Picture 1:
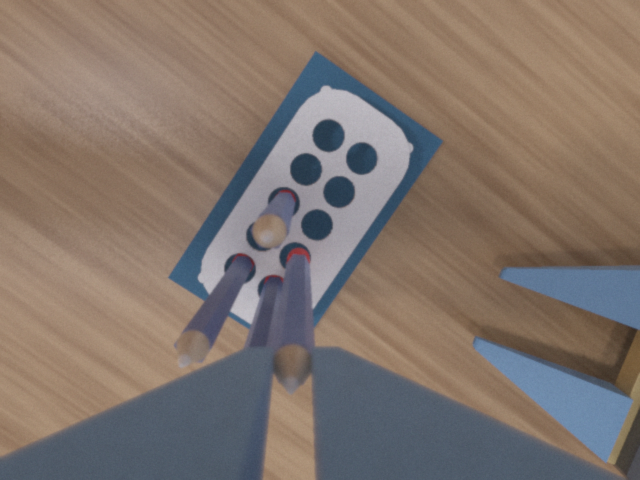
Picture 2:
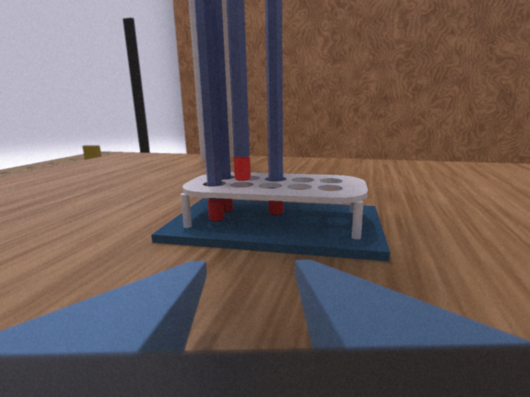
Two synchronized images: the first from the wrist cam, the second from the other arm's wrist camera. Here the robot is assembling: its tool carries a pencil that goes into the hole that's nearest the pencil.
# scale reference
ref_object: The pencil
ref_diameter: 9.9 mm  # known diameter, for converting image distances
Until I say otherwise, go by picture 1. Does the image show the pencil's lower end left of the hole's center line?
no
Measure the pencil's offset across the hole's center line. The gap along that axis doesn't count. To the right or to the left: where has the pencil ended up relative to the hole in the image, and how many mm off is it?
To the right, 1.7 mm
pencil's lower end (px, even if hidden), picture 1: [298, 258]
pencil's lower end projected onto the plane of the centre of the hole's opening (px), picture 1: [298, 257]
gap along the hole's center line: 3.5 mm
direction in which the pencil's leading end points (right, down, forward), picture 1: [-0.03, -0.13, 0.99]
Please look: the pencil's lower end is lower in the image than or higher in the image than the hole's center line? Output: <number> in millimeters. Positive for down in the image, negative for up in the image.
-0.3
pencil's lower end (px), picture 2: [242, 179]
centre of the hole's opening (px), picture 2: [241, 184]
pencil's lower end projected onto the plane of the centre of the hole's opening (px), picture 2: [243, 185]
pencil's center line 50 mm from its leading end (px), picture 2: [239, 93]
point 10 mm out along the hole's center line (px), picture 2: [241, 168]
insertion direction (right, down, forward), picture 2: [0.02, 0.96, 0.28]
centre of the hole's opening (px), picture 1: [294, 258]
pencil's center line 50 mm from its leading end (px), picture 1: [297, 282]
